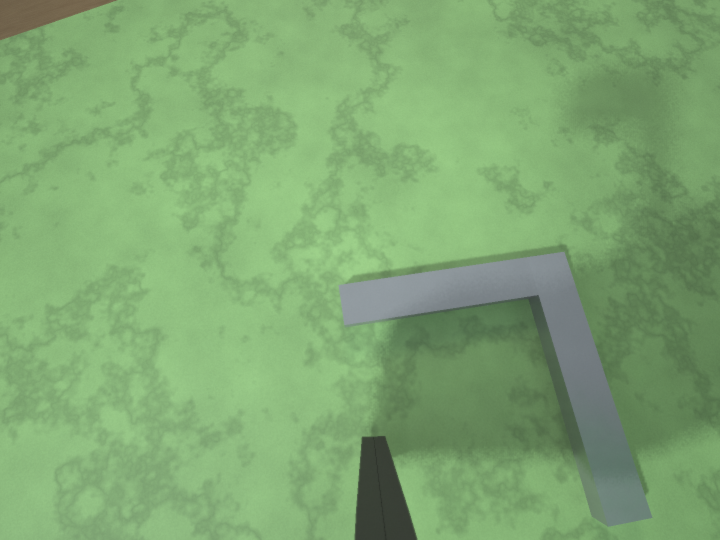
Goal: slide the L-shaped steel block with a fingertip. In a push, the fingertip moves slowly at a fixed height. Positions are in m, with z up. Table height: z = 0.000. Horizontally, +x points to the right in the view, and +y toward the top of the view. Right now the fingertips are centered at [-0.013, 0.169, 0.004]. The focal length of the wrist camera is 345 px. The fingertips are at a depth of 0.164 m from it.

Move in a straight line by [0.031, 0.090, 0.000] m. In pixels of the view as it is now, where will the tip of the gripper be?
[427, 267]

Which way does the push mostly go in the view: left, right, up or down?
up

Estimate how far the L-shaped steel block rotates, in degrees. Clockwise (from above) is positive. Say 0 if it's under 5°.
22
